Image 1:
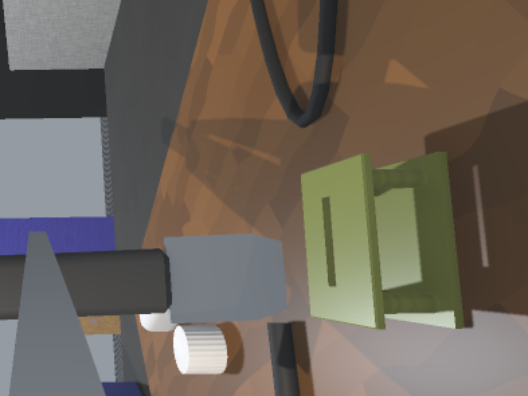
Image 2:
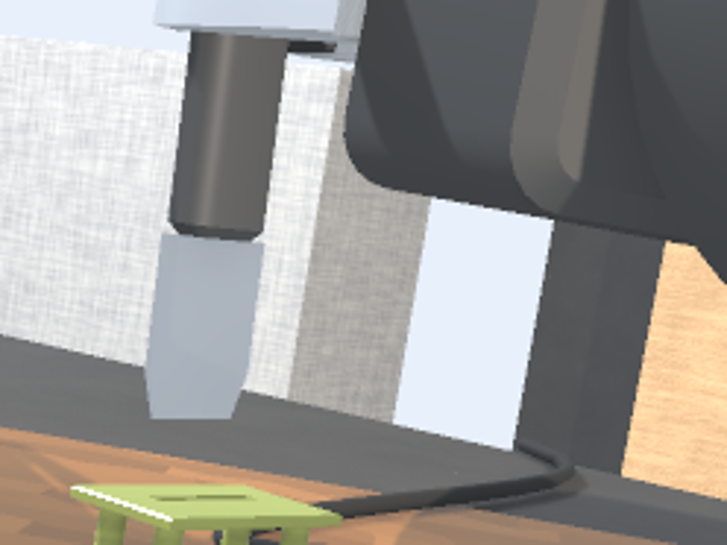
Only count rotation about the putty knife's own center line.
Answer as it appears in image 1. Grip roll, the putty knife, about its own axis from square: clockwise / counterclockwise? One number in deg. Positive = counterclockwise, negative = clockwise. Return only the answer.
23

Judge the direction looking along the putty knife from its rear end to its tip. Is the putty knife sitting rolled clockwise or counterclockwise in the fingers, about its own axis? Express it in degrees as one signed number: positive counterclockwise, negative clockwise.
23

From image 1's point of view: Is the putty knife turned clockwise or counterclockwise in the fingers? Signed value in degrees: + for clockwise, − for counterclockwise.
-23
